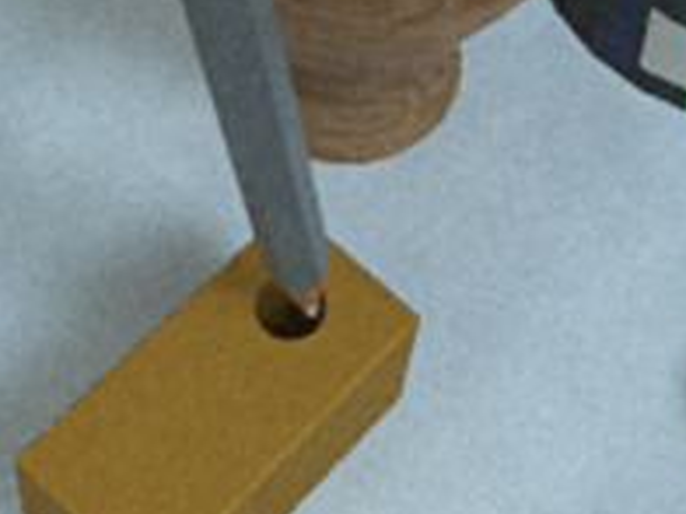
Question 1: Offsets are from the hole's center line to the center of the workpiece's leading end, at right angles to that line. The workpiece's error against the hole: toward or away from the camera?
Toward
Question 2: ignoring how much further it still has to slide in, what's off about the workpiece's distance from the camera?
it's too close
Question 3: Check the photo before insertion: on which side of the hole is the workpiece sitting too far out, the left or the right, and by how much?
The right, 3.2 mm
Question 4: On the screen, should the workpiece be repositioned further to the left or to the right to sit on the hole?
It should be repositioned further to the left.
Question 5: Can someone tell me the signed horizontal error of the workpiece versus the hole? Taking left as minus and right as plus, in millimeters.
+3.2 mm
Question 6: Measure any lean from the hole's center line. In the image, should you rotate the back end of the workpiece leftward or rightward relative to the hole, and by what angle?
Rightward, 9°
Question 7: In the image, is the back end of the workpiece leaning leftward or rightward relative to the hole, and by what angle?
Leftward, 9°
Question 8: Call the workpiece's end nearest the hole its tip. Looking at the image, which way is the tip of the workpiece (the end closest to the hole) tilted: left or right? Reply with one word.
right
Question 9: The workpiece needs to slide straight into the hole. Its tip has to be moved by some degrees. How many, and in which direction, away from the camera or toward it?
4 degrees, toward the camera.
